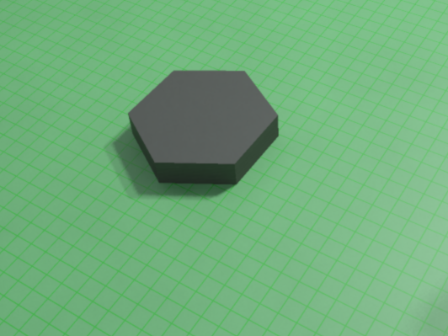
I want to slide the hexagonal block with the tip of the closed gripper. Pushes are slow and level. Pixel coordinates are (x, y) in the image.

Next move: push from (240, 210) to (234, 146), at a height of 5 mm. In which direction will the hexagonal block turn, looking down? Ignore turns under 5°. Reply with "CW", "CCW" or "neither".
CCW
